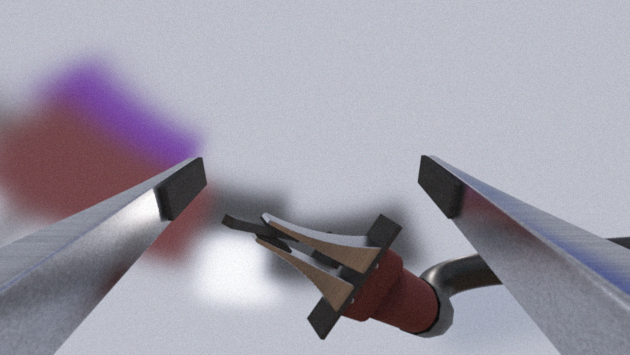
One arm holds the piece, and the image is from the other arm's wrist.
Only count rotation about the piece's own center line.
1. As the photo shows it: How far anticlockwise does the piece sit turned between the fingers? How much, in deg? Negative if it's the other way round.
11.7
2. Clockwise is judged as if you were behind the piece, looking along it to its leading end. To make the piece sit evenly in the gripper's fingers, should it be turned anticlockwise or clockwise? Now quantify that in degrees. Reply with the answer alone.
anticlockwise, 11.7°
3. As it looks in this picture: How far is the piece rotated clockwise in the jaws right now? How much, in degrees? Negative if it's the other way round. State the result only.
-11.7
